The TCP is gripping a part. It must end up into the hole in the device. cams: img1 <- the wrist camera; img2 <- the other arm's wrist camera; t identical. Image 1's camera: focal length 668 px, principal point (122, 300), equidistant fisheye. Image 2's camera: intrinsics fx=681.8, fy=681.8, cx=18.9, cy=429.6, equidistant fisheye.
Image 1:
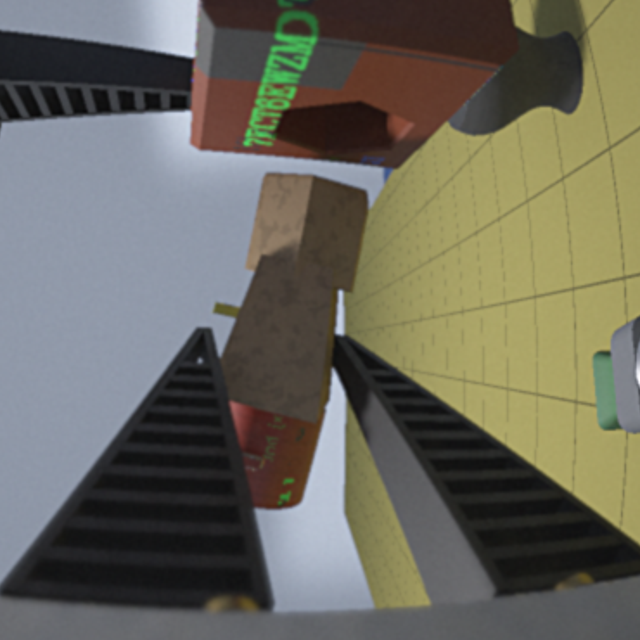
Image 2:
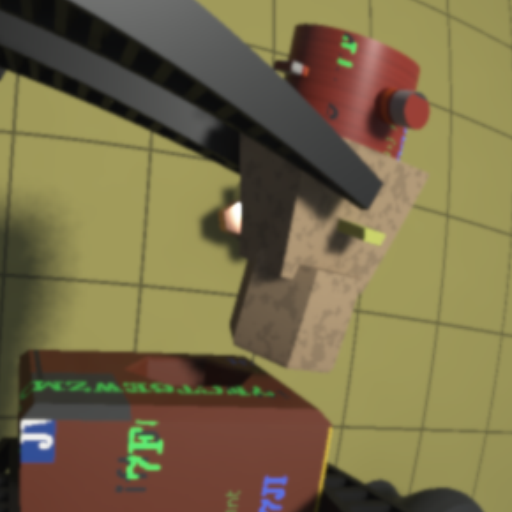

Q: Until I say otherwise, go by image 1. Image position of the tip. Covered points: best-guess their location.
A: (319, 186)
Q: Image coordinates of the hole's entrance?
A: (340, 130)
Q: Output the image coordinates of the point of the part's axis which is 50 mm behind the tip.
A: (262, 446)
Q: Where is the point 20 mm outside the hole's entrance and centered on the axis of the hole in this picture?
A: (340, 249)
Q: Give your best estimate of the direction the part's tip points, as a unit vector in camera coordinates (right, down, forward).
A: [0.20, -0.98, -0.06]
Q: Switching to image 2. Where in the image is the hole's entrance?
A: (190, 370)
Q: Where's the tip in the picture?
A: (278, 350)
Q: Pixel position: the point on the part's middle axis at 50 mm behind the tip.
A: (349, 91)
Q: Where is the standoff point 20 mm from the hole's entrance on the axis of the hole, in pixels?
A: (197, 262)
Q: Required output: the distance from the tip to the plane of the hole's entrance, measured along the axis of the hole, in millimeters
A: 4.5 mm
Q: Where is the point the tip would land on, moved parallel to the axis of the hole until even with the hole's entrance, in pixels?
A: (275, 373)
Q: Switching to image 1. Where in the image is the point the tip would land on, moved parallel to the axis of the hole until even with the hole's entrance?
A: (319, 163)
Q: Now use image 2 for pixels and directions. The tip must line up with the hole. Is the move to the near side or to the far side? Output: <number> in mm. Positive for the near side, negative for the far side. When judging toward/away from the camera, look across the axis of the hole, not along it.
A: 5.7
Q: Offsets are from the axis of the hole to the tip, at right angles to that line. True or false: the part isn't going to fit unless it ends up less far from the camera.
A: True
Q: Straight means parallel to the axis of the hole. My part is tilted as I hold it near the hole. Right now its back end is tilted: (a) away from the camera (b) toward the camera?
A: b
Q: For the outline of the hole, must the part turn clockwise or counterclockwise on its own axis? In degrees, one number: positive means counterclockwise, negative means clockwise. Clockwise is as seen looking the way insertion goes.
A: -17.0
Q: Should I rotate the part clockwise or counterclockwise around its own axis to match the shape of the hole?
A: Clockwise
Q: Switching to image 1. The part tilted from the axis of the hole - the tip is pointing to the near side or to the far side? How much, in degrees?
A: Near side, 7.4°
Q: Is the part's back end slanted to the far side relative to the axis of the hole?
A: Yes
